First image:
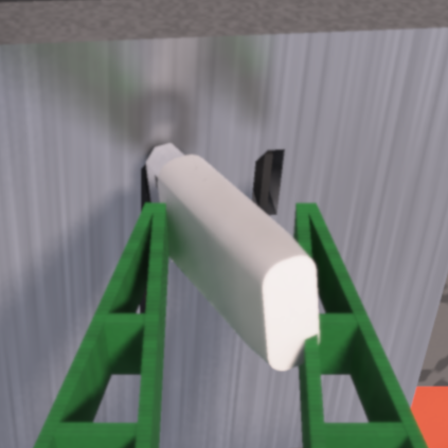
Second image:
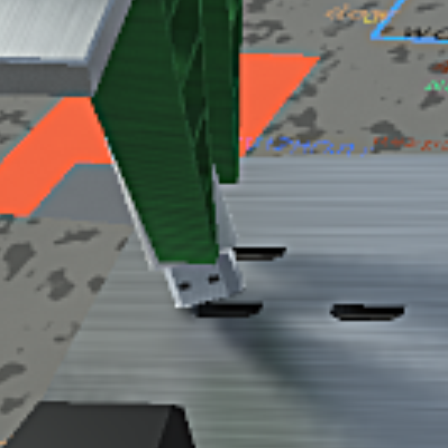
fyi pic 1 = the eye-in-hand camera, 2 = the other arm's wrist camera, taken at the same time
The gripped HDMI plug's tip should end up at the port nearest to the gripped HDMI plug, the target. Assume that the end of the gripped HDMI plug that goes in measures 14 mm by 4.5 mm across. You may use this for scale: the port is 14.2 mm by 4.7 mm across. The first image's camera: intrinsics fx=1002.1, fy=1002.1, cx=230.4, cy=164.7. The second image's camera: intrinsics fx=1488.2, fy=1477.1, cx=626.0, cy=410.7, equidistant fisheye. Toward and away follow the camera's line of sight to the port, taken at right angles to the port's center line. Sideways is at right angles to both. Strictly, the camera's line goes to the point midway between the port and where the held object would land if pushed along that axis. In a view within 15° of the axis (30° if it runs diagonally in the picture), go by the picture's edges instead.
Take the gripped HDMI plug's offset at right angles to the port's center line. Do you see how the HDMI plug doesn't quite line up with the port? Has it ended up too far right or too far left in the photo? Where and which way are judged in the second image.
It's ended up too far left.

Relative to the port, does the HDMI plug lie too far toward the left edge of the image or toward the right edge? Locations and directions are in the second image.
It lies too far toward the left edge.

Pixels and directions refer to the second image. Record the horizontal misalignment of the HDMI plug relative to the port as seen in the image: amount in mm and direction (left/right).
2.4 mm left

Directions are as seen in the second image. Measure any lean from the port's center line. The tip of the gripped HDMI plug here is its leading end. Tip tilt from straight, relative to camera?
21° toward the camera.

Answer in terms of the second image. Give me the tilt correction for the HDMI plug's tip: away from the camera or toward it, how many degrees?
Away from the camera, 21°

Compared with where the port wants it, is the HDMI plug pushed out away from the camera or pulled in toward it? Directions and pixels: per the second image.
Pushed out

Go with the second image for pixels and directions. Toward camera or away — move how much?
1.9 mm toward the camera.

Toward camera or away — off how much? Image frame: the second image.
1.9 mm away from the camera.

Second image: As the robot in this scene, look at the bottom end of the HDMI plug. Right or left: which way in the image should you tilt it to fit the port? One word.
left

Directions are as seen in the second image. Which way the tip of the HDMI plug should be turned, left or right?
It should be turned to the left.
